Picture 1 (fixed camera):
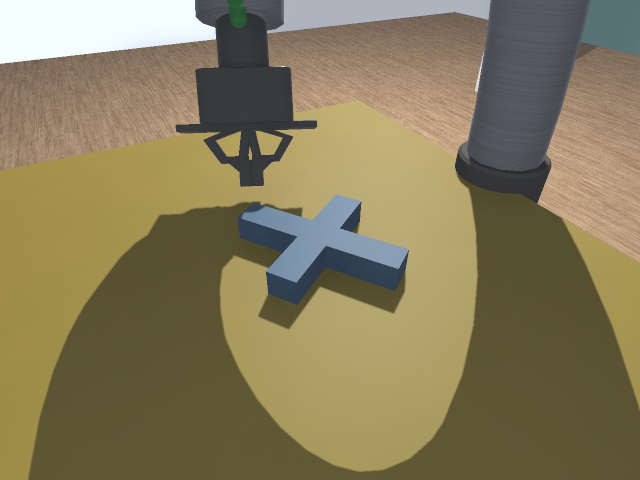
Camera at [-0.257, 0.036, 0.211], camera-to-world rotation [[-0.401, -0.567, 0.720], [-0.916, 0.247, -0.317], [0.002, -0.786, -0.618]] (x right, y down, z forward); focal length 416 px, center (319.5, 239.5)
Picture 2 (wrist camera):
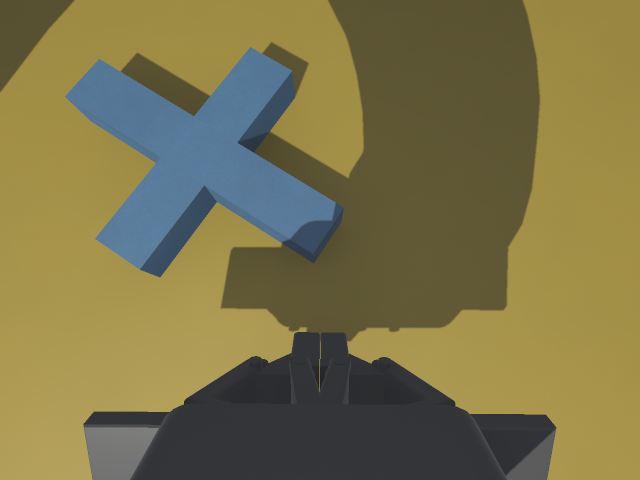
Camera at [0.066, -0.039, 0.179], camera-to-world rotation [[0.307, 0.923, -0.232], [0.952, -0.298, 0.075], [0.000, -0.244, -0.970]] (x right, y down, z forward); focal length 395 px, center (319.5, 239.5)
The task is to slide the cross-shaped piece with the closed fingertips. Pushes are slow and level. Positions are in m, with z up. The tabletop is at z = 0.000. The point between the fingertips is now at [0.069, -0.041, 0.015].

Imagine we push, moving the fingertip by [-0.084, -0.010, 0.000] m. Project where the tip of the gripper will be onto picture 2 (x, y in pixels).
[240, 170]

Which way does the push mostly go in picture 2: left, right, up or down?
up

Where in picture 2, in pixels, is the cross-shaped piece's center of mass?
[205, 160]

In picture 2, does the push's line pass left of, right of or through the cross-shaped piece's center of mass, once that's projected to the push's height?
Right of it

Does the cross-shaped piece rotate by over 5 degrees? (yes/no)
yes

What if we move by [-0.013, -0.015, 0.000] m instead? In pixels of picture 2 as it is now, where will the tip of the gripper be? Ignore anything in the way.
[274, 331]

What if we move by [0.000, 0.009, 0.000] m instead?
[342, 342]
